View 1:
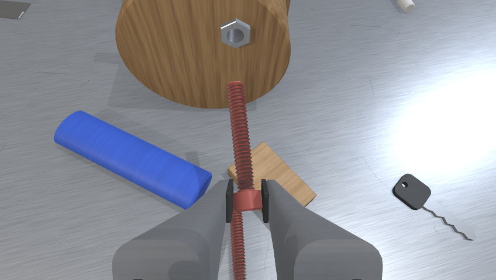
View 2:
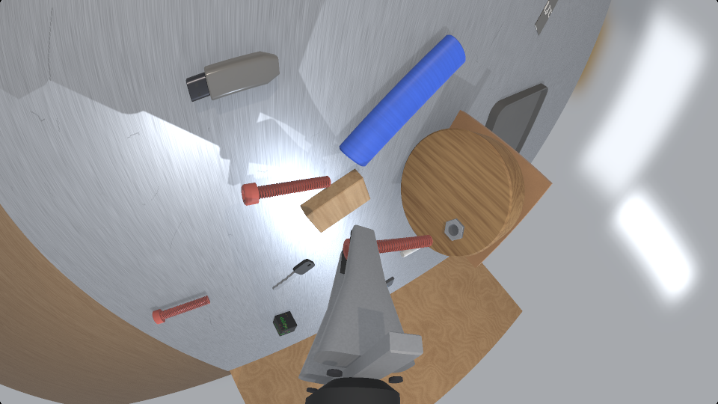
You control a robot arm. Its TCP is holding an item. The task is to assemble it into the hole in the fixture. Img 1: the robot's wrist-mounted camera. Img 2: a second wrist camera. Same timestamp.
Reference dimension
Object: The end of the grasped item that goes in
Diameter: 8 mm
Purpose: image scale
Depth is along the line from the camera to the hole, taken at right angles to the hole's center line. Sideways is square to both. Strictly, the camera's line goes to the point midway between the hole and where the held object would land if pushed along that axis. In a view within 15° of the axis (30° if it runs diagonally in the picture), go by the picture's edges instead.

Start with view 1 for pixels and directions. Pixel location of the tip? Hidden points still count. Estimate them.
(235, 84)

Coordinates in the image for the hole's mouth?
(235, 35)

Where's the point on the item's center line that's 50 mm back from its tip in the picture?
(246, 192)

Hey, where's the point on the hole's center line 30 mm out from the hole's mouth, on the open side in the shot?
(234, 80)

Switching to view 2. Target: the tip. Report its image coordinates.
(429, 240)

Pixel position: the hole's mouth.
(453, 230)

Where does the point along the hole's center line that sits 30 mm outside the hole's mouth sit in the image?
(431, 239)

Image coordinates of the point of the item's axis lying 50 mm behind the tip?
(358, 248)

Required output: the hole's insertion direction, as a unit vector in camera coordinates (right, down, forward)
[0.76, -0.12, 0.64]

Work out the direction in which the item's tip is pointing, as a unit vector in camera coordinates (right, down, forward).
[0.91, -0.02, 0.41]

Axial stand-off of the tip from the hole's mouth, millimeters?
32.7 mm

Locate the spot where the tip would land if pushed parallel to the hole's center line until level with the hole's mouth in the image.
(453, 230)

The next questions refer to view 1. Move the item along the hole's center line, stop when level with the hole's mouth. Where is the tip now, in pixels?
(236, 35)

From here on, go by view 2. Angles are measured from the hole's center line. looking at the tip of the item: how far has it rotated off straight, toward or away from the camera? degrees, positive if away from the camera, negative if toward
-12°

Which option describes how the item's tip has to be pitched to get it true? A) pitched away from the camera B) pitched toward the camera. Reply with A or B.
A

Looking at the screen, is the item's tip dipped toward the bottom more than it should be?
Yes
